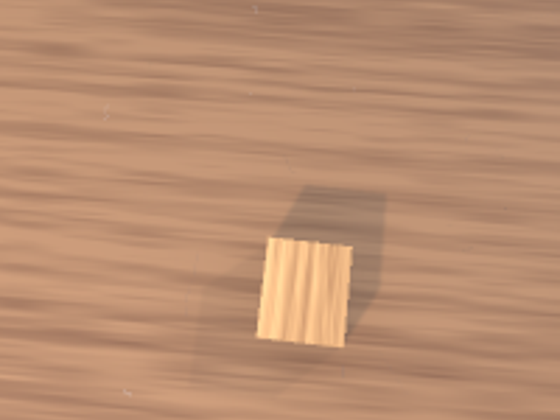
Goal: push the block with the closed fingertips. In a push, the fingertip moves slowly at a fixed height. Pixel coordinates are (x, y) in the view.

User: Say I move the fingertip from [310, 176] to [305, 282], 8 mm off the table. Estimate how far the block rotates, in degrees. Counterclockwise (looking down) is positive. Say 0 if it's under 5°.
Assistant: 0
